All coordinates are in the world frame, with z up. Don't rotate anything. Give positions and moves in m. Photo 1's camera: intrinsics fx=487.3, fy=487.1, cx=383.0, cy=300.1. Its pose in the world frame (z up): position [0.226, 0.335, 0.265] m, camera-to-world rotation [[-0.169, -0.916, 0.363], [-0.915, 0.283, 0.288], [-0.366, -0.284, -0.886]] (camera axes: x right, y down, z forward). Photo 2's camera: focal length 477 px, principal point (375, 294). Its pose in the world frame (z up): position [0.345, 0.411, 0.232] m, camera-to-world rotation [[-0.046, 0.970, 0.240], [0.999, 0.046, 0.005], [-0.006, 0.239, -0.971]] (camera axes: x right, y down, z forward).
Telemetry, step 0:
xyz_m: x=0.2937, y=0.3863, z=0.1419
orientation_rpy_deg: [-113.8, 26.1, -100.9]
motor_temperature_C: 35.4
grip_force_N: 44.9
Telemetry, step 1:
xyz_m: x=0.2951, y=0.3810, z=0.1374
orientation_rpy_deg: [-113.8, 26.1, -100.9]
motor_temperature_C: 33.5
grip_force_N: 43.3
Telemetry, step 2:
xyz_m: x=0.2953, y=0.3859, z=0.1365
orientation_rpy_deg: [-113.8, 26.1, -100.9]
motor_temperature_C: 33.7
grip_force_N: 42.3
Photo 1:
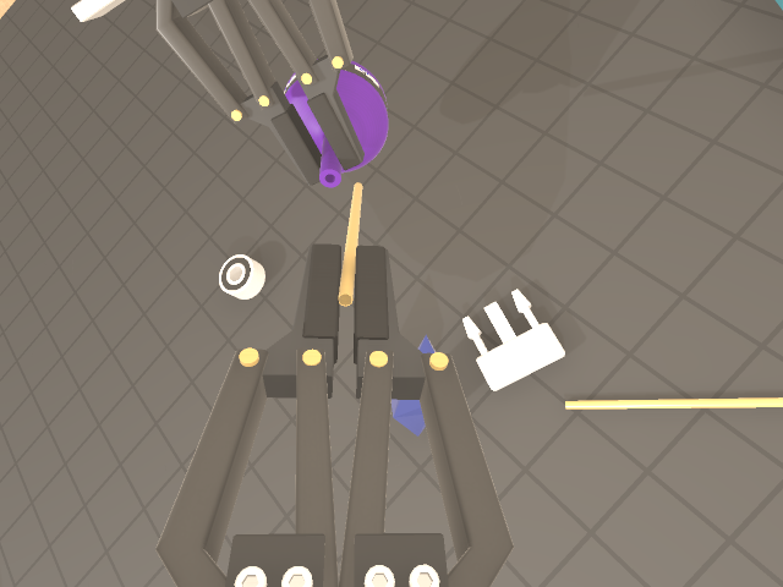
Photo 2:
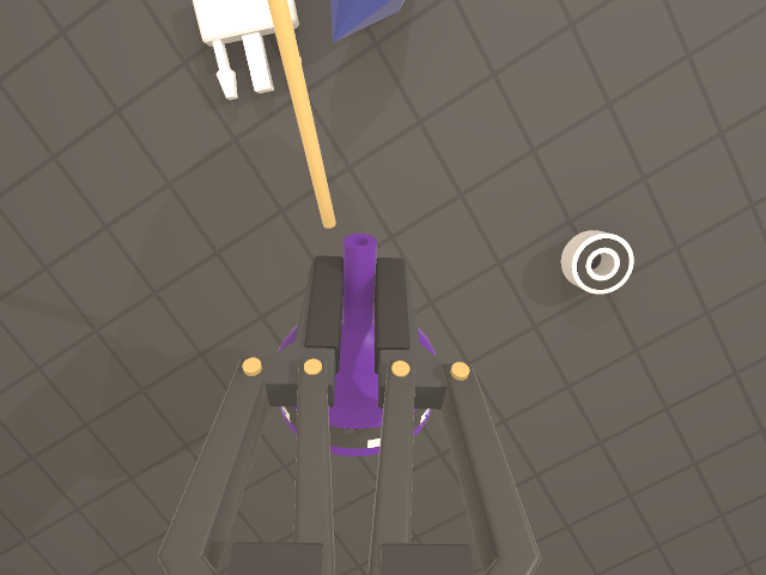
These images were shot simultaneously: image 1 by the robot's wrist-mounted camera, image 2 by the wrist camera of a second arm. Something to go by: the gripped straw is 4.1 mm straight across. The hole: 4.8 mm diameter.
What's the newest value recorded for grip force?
42.3 N

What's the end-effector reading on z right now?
0.1365 m
